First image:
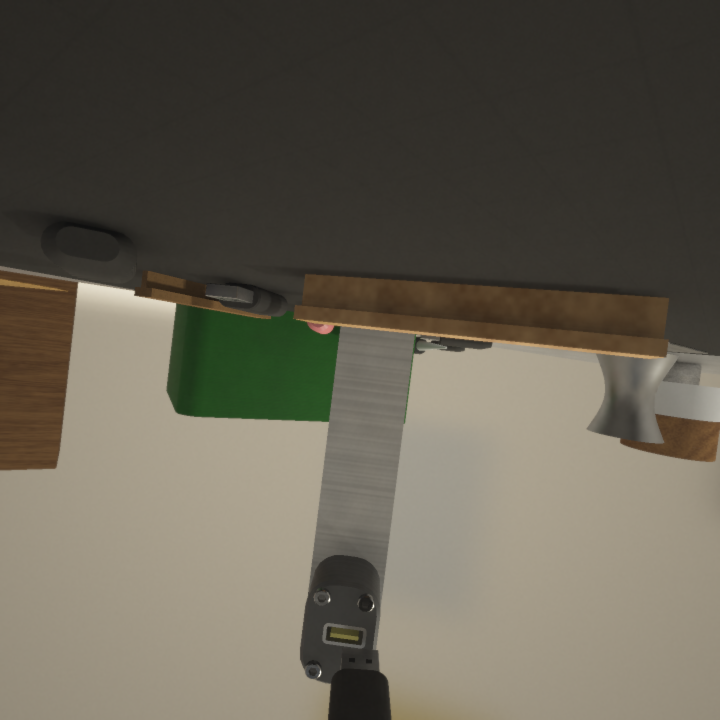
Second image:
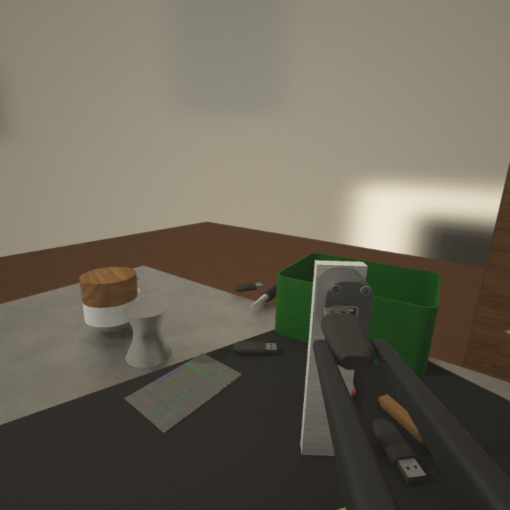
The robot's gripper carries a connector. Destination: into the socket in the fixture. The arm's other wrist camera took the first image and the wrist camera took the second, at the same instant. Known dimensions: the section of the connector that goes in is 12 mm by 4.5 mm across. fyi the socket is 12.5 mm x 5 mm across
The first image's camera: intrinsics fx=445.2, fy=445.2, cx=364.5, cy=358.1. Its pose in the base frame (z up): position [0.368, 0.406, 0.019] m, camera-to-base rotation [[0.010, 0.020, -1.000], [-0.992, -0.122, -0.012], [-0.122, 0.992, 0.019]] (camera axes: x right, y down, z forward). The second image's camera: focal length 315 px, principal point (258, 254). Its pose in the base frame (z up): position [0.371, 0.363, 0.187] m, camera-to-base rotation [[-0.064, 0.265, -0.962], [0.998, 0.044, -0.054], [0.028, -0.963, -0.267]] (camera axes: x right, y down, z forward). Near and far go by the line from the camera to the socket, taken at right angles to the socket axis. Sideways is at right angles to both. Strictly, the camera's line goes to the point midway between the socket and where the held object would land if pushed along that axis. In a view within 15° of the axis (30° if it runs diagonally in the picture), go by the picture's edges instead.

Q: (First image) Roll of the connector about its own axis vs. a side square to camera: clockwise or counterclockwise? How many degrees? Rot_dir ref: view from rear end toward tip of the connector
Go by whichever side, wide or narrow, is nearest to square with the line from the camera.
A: clockwise, 4.8°

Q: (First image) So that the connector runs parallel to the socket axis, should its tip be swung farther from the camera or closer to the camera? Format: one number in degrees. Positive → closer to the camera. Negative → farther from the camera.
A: -1.2

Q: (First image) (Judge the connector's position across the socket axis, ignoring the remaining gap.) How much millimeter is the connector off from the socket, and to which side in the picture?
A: 5.7 mm to the right

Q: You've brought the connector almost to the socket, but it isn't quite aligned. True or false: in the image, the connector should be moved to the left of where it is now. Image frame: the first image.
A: True

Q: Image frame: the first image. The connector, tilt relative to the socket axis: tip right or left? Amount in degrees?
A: left, 2.4°

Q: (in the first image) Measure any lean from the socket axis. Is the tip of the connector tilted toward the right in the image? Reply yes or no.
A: no

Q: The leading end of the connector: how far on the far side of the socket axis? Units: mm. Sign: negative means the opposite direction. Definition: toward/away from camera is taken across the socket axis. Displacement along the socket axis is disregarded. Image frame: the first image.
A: 2.7

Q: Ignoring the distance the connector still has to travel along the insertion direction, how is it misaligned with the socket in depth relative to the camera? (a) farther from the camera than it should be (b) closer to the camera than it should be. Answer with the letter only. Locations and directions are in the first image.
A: a
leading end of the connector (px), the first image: (359, 654)
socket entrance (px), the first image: (344, 635)
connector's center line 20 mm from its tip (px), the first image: (359, 704)
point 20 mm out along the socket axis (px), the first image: (339, 679)
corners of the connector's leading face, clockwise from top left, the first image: (342, 646), (378, 649), (377, 662), (341, 660)
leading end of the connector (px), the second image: (335, 311)
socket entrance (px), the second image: (344, 312)
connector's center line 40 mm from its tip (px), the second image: (353, 355)
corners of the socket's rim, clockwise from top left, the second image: (332, 307), (356, 308), (355, 317), (331, 316)
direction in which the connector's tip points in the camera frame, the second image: [0.07, -0.25, 0.97]
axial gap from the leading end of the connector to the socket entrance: 4.8 mm
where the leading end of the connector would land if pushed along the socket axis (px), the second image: (333, 307)
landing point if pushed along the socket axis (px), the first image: (360, 645)
